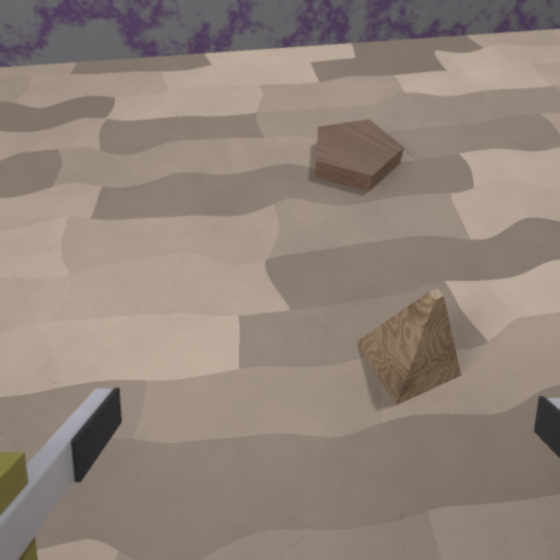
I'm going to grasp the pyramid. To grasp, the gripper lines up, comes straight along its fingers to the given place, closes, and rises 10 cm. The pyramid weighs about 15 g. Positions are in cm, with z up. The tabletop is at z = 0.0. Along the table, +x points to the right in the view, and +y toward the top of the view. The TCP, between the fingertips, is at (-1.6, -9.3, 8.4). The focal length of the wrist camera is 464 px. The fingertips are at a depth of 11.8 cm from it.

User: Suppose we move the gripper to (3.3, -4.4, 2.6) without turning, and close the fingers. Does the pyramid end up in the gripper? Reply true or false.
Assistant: false

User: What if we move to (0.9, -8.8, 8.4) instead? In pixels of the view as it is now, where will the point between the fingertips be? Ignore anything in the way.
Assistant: (422, 390)

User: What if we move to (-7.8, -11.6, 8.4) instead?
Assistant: (55, 510)
